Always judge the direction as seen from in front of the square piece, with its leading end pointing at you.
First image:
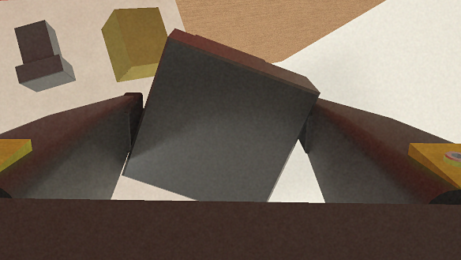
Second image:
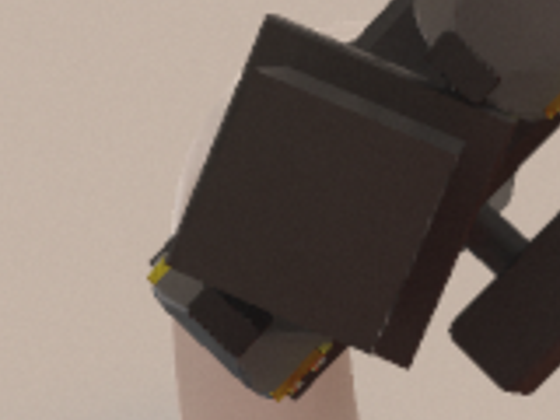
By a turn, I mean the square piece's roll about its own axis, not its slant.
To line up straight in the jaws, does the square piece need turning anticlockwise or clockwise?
clockwise

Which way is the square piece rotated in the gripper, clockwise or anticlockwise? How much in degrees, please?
anticlockwise, 20°

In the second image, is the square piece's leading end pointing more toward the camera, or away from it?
toward
